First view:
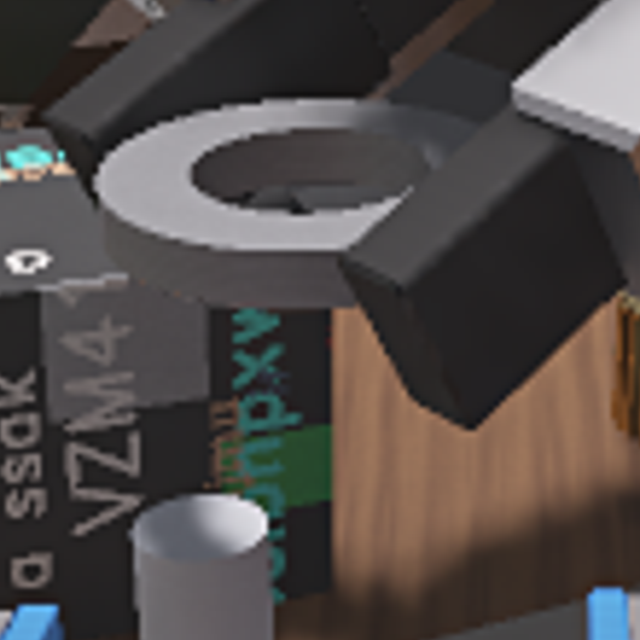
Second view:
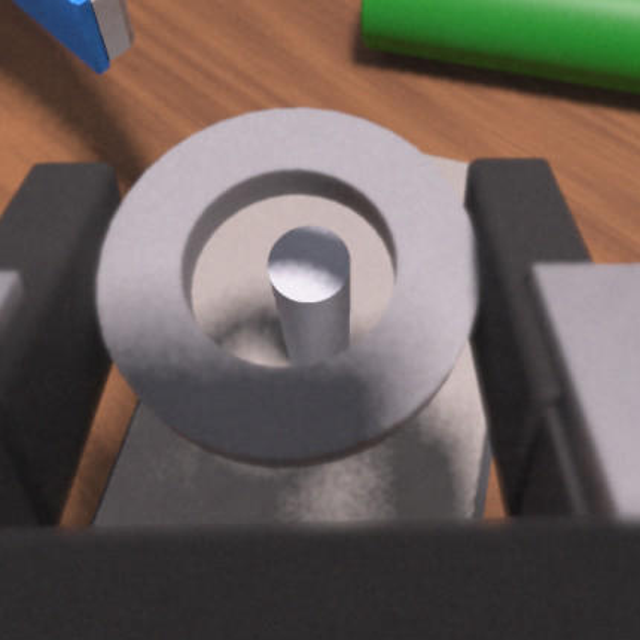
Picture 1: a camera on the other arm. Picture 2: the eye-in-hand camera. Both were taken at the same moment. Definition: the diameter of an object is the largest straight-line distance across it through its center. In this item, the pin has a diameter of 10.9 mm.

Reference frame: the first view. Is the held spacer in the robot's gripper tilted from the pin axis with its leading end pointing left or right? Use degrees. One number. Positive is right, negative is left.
0

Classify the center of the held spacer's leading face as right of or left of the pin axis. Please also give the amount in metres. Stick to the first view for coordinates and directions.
Right, 0.0103 m

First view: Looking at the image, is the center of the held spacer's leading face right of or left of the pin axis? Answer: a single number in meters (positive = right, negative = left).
0.0103

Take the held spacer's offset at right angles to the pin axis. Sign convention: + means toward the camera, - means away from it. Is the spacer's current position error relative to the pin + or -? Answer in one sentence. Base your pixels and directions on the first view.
The error is -.

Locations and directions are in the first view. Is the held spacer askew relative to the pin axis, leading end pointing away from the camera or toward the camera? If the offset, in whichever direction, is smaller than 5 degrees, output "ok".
ok

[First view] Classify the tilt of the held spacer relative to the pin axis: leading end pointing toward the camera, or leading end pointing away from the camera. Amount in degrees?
Away, 1 degree
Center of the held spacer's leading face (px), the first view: (313, 226)
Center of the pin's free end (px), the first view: (200, 527)
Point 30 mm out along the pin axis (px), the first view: (176, 180)
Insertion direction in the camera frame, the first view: [-0.02, 0.91, 0.42]
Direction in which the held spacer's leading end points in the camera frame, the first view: [-0.02, 0.90, 0.43]
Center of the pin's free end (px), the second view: (309, 263)
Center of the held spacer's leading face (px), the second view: (293, 282)
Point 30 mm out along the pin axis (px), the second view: (294, 133)
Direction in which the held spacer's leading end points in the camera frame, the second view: [-0.01, 0.48, 0.88]
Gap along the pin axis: 0.0232 m
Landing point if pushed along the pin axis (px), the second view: (305, 354)
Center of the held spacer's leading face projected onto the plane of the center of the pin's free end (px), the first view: (323, 481)

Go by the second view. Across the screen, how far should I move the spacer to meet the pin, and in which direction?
2.0 mm to the right

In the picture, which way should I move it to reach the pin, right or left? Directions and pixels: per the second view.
right
